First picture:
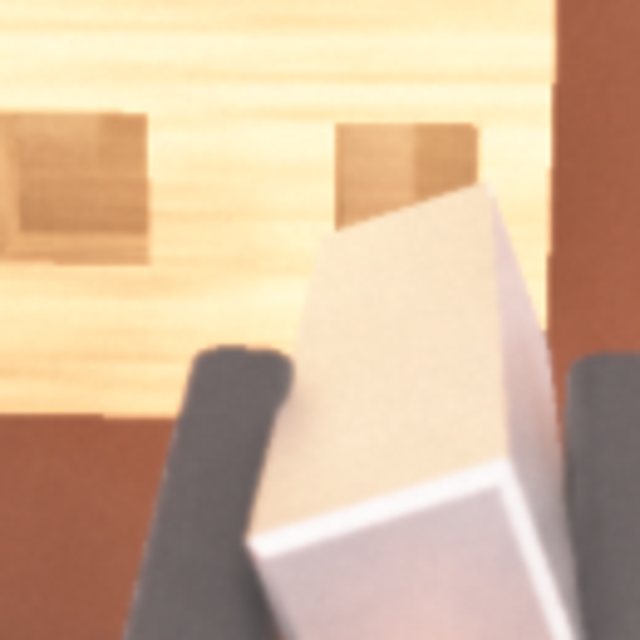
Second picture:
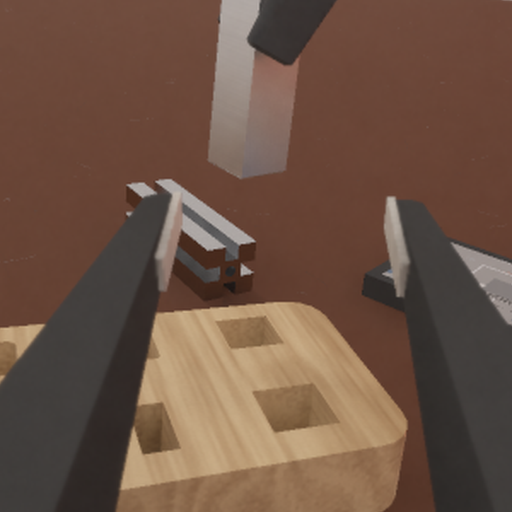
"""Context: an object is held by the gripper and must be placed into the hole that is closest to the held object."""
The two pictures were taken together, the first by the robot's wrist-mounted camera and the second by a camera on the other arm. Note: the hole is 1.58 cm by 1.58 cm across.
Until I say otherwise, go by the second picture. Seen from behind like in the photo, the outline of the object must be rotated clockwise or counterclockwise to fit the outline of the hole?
clockwise
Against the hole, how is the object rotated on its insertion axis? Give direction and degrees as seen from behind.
Anticlockwise 20°
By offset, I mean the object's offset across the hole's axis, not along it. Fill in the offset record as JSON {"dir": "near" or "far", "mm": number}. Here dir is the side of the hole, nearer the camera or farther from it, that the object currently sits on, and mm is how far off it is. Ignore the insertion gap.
{"dir": "far", "mm": 2}
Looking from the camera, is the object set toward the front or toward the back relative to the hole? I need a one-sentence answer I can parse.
It is set toward the back.
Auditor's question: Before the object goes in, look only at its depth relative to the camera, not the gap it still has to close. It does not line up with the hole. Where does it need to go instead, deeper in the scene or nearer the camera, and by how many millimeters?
Nearer the camera, 2 mm
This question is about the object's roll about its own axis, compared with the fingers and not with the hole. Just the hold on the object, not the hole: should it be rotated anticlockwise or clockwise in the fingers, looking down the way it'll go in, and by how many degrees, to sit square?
Clockwise, 20°
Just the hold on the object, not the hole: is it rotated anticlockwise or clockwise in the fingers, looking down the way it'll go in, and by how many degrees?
Anticlockwise, 20°
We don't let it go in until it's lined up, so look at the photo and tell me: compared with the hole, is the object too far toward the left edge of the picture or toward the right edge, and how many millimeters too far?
Toward the left edge, 5 mm
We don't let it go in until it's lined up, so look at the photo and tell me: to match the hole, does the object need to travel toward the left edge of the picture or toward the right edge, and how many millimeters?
Toward the right edge, 5 mm
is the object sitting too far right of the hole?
no
